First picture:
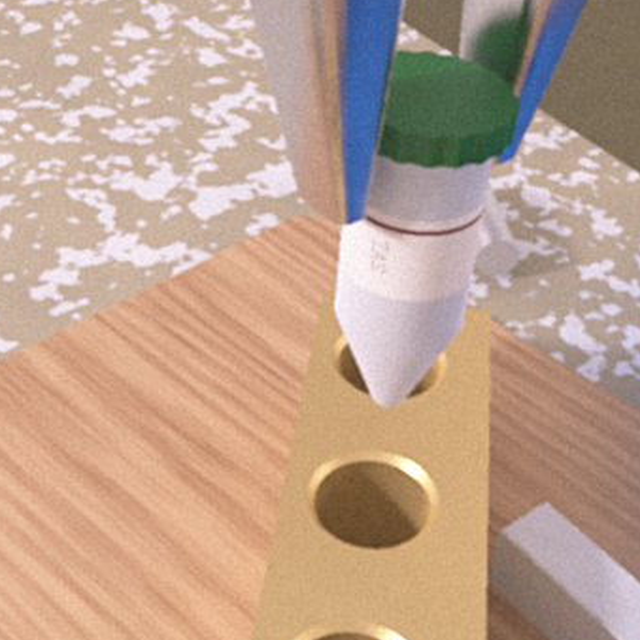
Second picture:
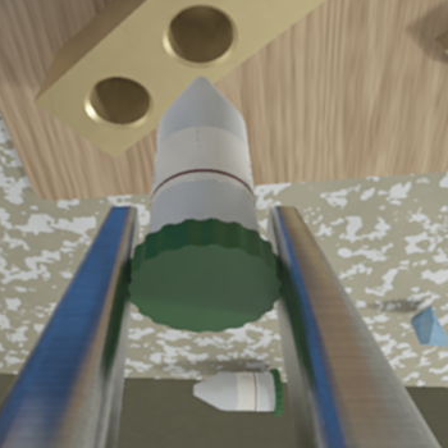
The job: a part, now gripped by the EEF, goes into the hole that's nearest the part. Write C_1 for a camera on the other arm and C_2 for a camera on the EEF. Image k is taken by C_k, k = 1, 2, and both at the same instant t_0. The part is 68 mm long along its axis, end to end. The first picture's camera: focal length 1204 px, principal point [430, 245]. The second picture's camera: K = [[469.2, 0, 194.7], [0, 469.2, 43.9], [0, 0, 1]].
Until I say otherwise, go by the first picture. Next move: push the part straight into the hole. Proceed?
Yes. It's lined up and straight, so slide it straight in.
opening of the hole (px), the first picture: [373, 498]
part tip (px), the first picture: [388, 396]
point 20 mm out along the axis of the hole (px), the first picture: [382, 428]
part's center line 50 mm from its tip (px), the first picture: [417, 181]
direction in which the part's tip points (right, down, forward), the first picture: [-0.12, 0.81, 0.57]
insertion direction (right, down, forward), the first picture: [-0.12, 0.81, 0.57]
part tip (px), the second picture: [200, 84]
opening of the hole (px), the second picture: [200, 37]
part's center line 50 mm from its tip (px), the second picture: [203, 216]
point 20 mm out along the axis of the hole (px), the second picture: [201, 68]
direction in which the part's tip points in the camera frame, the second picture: [0.00, -0.53, 0.85]
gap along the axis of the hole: 0.0286 m
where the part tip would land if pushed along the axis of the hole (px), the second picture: [200, 37]
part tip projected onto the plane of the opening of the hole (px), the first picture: [374, 498]
